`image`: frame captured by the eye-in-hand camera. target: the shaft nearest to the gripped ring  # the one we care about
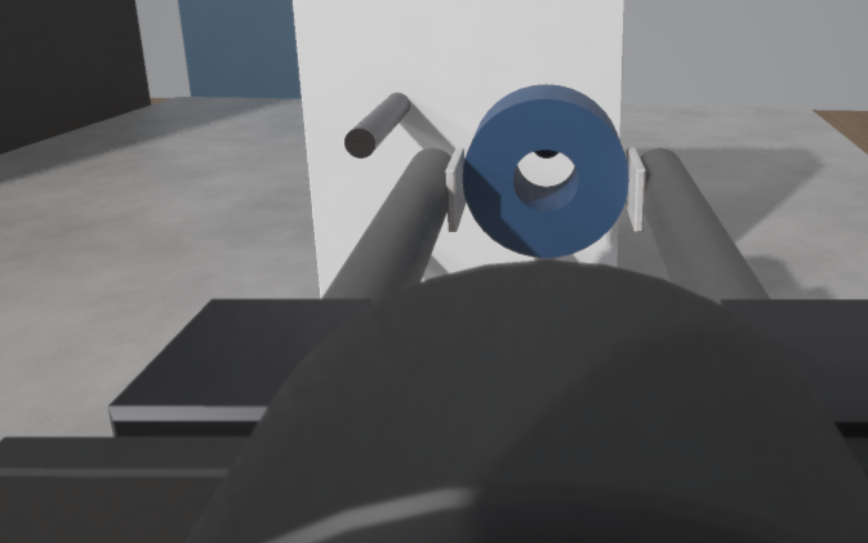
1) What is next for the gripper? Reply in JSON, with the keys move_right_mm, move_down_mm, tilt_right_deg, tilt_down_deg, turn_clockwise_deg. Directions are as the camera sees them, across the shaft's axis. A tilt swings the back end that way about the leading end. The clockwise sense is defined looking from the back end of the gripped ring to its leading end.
{"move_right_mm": 0.1, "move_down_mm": -2.1, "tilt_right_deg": 0, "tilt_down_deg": 0, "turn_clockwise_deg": 0}
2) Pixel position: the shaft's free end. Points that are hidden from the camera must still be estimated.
[546, 143]
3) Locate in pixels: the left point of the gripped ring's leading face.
[471, 158]
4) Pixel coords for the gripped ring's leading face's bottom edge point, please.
[546, 228]
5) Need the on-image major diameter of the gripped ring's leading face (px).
150
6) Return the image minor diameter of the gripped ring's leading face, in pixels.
143
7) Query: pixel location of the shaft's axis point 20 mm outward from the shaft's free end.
[546, 162]
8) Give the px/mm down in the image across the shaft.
3.3
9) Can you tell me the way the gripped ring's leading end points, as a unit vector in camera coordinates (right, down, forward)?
[0.01, -0.27, 0.96]
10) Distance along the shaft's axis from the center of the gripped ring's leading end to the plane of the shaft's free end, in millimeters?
Hard to tell from nearly end-on: about 3 to 25 mm. A look from the side would settle it.
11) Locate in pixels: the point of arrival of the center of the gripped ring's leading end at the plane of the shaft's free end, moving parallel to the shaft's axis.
[546, 150]
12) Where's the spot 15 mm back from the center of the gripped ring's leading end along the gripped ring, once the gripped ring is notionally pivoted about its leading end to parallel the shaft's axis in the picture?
[546, 173]
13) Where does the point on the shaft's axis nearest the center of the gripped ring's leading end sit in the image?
[546, 151]
